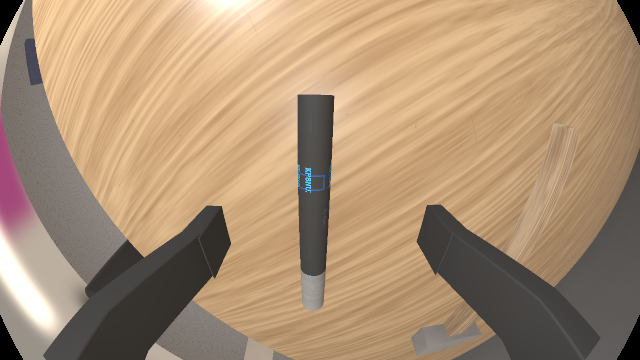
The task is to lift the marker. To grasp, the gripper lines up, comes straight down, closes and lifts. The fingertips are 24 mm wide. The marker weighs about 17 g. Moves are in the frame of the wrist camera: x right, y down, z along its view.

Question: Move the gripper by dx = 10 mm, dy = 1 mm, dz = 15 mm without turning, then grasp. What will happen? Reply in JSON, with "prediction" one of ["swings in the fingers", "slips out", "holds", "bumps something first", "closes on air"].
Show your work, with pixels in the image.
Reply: Open fingertips: (251, 223) and (424, 220)
Their height above the table: 5 mm
Way in: clear.
The fingers overlap it by 11 mm from their tips.
Width at the pads: 15 mm
Once gripped, the pads press on it head-on.
Weight: about 17 g
Center of mass: (313, 229), 1 mm horizontally from the middle of where it's gripped
The pads can hold that.
Answer: {"prediction": "holds"}

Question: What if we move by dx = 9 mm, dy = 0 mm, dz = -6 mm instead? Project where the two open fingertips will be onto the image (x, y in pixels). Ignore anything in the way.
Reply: (237, 229) and (440, 225)
